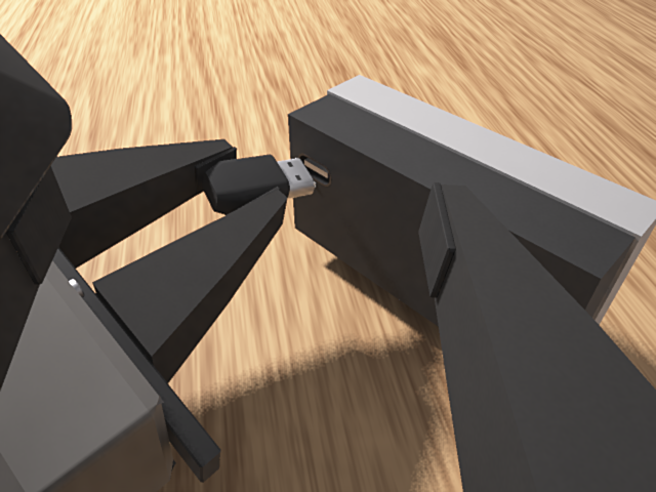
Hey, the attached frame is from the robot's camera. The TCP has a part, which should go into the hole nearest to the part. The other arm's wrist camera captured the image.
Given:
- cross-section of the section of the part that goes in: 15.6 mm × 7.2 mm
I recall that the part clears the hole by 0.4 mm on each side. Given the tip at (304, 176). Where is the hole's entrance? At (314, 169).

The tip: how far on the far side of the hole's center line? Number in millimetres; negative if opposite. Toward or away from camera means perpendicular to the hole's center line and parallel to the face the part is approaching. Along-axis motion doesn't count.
-1
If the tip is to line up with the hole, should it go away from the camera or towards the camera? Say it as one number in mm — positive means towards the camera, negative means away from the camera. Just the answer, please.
-1
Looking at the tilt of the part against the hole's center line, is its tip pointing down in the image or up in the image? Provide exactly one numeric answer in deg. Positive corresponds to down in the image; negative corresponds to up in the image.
17.7
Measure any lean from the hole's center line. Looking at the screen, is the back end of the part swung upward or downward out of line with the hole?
upward
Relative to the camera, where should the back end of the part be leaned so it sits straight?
Toward the camera
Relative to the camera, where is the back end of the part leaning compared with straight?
Away from the camera
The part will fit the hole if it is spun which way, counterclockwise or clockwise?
counterclockwise
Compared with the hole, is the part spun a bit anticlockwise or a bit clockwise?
clockwise
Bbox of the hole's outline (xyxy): [299, 155, 329, 184]
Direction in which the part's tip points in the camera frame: [0.85, -0.21, 0.48]
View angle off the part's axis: 61.9 degrees
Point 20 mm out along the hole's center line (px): (273, 193)
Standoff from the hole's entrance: 6 mm
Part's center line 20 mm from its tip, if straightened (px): (262, 200)
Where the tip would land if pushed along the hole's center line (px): (315, 169)
